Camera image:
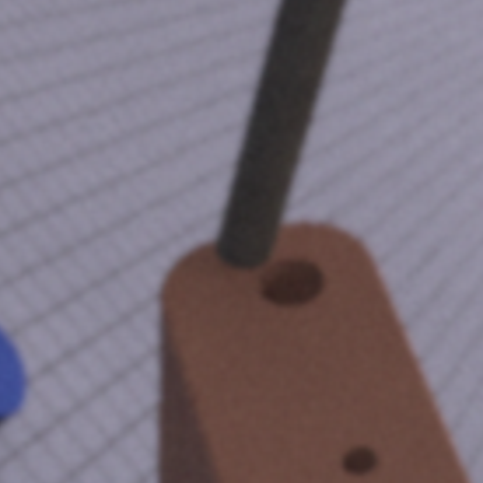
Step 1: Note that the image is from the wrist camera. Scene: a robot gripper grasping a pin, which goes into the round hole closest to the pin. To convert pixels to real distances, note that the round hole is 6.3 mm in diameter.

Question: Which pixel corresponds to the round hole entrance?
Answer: [291, 282]

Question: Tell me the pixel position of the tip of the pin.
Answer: [244, 246]

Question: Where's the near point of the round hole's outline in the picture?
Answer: [290, 307]

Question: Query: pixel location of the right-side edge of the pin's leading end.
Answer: [273, 248]

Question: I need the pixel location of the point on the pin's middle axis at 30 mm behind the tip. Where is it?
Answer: [302, 38]

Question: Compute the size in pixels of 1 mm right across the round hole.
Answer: 10.7

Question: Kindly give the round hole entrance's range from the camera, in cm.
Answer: 19.3 cm

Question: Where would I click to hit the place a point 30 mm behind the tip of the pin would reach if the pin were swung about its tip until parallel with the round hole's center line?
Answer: [254, 13]

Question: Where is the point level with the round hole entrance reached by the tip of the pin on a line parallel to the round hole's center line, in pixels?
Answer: [243, 259]

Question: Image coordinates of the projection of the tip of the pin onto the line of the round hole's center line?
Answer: [292, 269]

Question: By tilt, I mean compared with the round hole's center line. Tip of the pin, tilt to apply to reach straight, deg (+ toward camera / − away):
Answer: 6°

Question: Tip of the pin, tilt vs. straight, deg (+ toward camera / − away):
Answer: -6°

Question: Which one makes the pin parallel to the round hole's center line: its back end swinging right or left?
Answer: Left

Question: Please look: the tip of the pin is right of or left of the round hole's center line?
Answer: Left

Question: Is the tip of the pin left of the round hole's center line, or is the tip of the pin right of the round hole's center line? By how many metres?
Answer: Left, 0.0046 m

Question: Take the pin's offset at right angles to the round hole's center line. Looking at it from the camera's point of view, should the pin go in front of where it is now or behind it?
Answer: front

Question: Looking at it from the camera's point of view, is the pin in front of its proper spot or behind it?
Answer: behind
